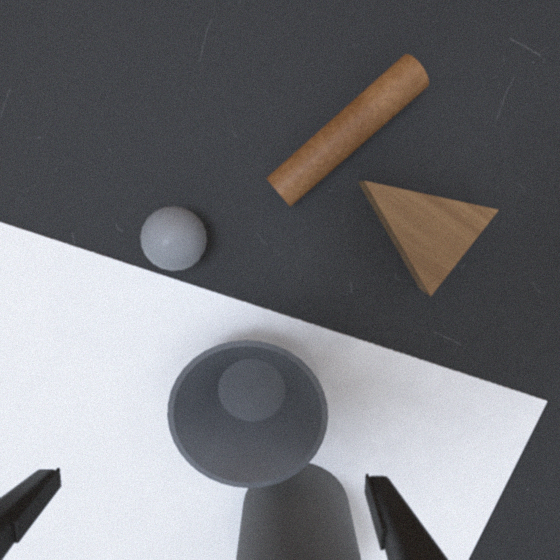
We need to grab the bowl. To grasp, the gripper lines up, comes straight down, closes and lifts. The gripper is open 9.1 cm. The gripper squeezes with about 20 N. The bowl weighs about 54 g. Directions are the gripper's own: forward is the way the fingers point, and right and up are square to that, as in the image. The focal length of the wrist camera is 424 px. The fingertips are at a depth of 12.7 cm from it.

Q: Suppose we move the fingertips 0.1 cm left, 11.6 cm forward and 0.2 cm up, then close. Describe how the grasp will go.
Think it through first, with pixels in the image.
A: Open fingertips: (163, 341) and (323, 344)
Their height above the table: 2.6 cm
Way in: clear.
The fingers overlap it by 1.1 cm from their tips.
They meet a corner or a slope.
That's too steep for friction to hold.
Answer: It slips out as the fingers close.
